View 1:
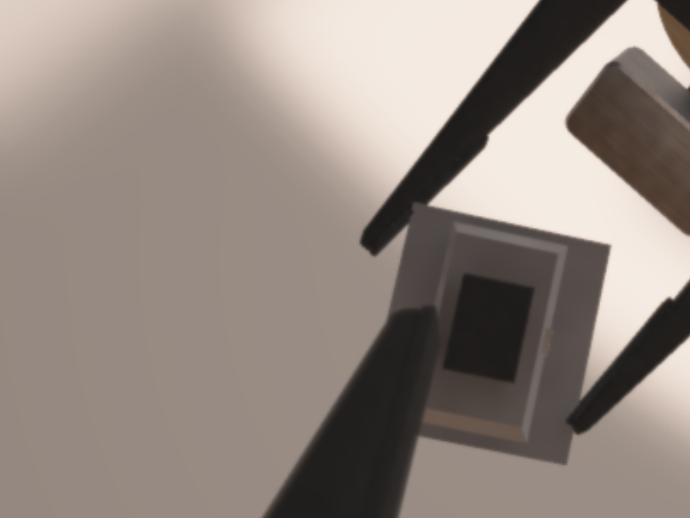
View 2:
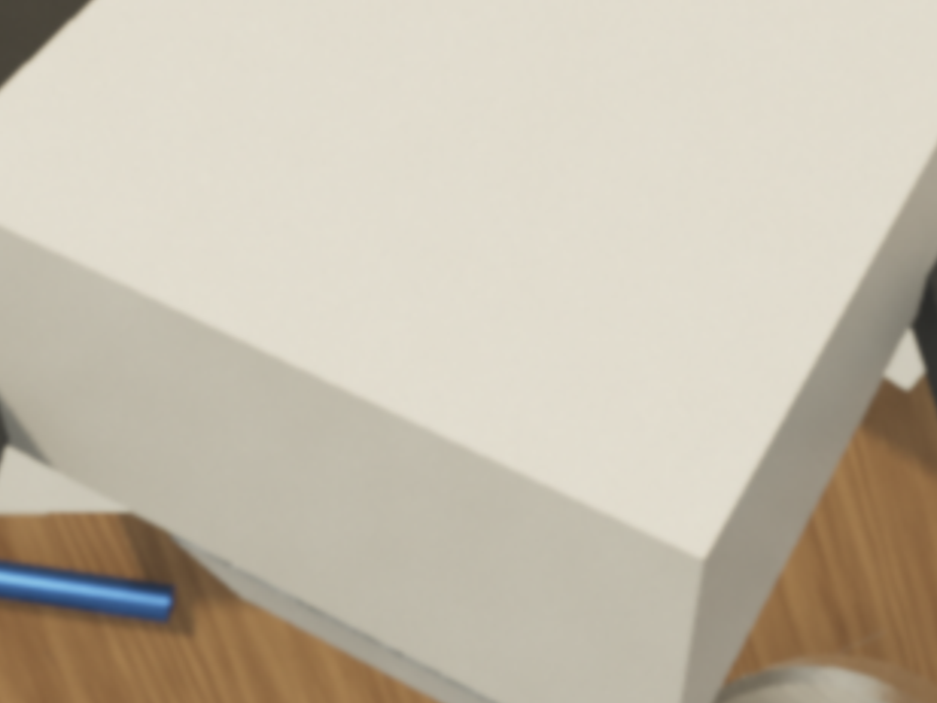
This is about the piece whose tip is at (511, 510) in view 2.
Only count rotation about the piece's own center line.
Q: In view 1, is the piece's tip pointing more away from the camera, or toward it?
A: toward

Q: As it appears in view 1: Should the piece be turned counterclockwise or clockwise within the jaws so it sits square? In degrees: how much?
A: clockwise, 30°

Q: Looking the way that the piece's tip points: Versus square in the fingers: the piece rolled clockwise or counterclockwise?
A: clockwise

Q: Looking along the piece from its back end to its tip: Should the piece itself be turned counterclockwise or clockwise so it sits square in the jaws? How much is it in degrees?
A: counterclockwise, 30°
